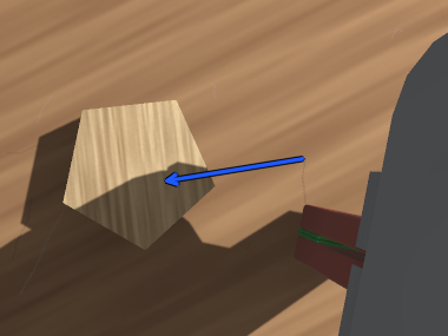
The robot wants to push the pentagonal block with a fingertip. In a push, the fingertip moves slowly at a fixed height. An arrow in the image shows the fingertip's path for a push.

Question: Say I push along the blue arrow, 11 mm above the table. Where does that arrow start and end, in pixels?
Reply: From [302, 158] to [167, 180]

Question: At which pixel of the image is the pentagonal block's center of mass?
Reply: [135, 168]

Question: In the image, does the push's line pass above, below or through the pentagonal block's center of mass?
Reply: Below it

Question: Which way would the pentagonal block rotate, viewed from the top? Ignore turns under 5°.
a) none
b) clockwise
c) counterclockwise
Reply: b
